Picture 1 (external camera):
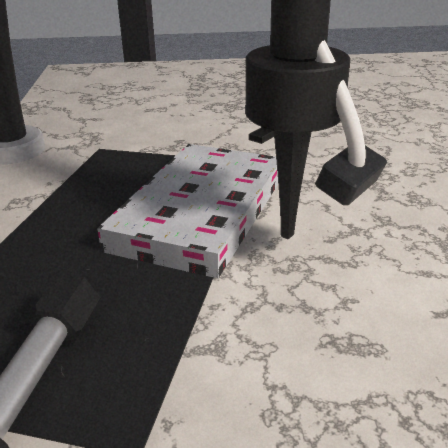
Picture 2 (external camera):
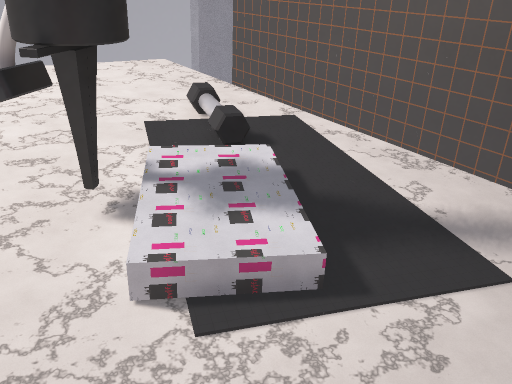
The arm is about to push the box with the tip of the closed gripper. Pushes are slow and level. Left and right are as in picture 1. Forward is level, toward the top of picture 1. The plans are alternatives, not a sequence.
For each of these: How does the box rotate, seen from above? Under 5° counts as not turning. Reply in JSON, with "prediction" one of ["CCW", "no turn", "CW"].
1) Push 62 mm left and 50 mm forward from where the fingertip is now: {"prediction": "no turn"}
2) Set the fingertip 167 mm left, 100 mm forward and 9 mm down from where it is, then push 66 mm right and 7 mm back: {"prediction": "CW"}
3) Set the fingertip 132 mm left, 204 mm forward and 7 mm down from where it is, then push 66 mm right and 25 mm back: {"prediction": "CW"}
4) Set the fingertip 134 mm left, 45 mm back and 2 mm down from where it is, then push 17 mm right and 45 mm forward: {"prediction": "no turn"}
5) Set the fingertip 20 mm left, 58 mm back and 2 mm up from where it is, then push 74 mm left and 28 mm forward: {"prediction": "CW"}
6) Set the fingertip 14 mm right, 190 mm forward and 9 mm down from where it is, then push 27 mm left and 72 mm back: {"prediction": "CW"}
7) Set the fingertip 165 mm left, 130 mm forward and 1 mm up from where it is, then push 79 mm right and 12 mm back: {"prediction": "CW"}
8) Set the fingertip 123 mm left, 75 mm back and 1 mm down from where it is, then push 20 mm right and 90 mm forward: {"prediction": "no turn"}
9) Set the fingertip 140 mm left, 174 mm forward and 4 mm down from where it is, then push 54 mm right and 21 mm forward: {"prediction": "CW"}
